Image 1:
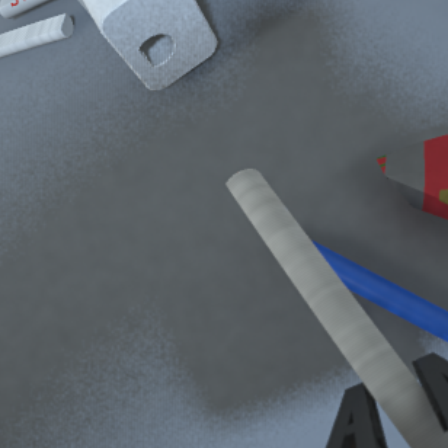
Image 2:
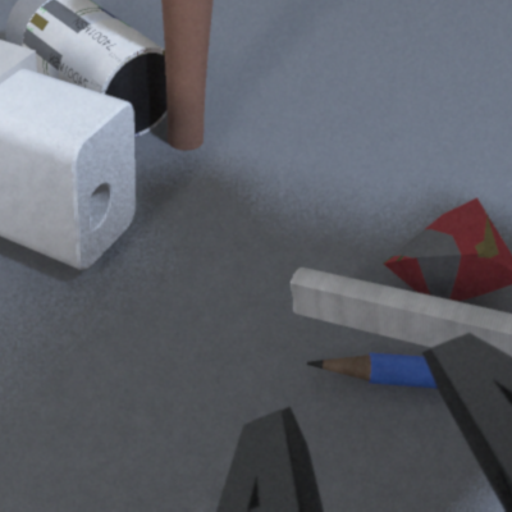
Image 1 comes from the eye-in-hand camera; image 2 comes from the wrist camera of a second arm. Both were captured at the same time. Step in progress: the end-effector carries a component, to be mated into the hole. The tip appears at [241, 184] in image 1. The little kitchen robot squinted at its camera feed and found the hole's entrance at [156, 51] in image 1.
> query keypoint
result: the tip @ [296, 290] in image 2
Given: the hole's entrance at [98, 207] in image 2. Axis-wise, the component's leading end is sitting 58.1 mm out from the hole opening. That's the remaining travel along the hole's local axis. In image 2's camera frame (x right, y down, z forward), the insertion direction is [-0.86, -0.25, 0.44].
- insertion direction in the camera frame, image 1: [-0.55, -0.75, 0.37]

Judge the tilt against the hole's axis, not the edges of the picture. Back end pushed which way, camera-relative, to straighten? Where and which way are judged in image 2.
Away from the camera.
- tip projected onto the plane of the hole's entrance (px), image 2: [95, 212]
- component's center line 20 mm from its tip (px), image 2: [377, 308]
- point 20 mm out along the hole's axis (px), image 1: [182, 88]
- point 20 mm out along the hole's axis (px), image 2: [163, 231]
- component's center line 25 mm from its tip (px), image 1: [291, 253]

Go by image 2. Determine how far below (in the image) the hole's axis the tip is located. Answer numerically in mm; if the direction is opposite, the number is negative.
1.5
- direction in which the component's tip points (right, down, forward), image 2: [-0.85, -0.10, 0.51]
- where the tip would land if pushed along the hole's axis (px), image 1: [153, 55]

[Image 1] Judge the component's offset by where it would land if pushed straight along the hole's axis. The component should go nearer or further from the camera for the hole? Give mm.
Nearer, 0.7 mm.

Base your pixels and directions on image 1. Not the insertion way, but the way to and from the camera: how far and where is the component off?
0.7 mm too far from the camera
